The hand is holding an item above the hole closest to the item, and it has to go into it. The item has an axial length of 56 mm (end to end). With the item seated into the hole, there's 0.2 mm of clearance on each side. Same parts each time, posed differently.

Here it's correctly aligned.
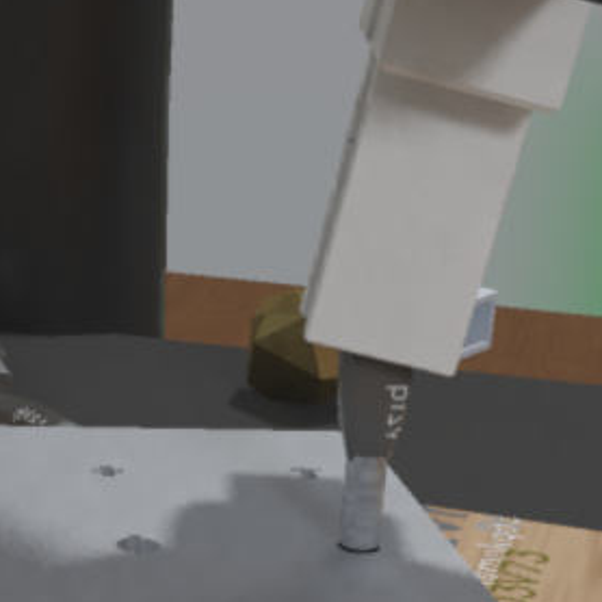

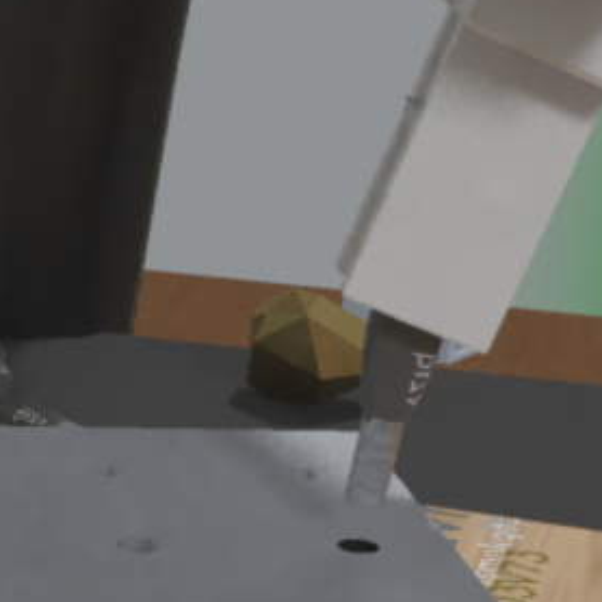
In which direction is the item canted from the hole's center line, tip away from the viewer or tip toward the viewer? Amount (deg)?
5 degrees away

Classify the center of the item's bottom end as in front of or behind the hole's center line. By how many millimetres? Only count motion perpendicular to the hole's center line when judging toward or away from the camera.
1 mm in front

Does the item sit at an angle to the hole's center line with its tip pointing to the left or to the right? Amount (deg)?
7 degrees left

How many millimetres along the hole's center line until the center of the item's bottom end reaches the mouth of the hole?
7 mm

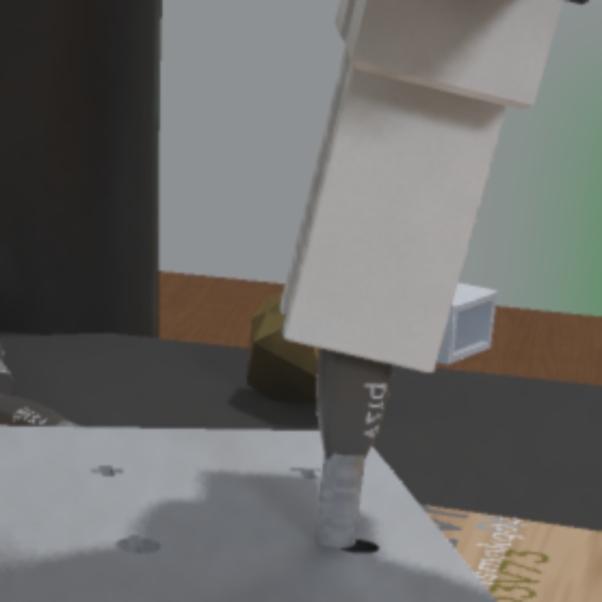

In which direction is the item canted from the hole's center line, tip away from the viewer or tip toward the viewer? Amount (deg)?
0 degrees

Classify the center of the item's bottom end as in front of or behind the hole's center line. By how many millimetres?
0 mm

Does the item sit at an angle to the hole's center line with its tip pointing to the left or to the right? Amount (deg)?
1 degree left

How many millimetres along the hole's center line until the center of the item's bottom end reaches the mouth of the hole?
1 mm

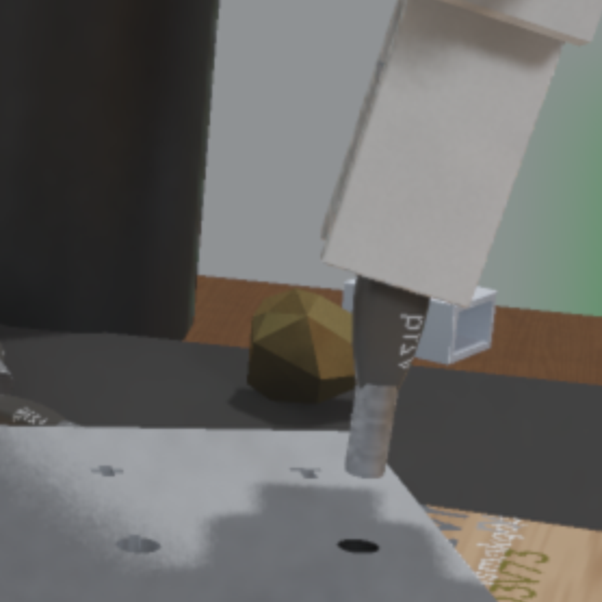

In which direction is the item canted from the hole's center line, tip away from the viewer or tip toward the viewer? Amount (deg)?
1 degree away

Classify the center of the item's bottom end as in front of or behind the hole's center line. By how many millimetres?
2 mm behind

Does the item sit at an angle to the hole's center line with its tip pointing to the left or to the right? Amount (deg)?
3 degrees left

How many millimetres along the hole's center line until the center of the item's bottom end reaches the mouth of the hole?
11 mm

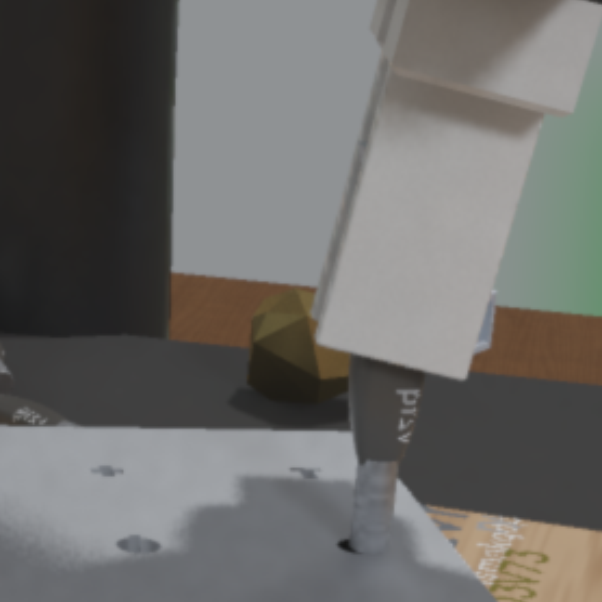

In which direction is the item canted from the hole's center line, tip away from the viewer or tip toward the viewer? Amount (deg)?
0 degrees

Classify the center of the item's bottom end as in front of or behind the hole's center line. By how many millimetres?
1 mm in front

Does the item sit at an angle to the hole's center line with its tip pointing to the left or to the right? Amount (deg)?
0 degrees

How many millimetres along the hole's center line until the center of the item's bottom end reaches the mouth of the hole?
0 mm
